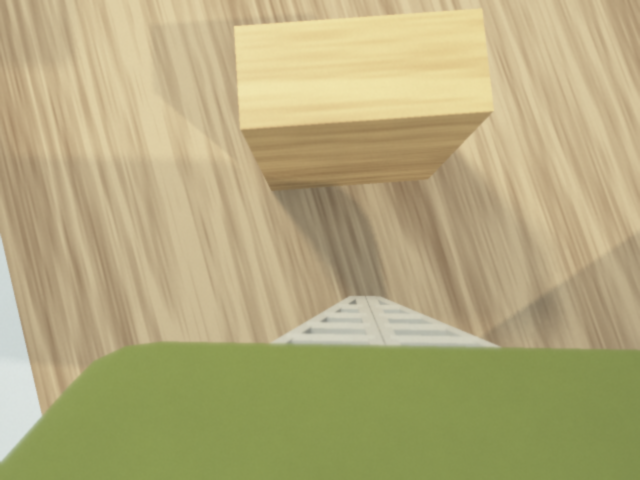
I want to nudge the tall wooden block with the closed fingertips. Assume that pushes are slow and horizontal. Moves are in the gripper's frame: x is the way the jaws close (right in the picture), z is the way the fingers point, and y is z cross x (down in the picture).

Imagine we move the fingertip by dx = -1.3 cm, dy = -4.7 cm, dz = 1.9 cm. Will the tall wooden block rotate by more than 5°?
Yes

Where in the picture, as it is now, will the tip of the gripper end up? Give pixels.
[323, 154]

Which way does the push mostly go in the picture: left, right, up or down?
up

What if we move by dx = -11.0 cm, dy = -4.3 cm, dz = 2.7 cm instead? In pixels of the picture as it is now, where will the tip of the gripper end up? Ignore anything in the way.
[41, 158]
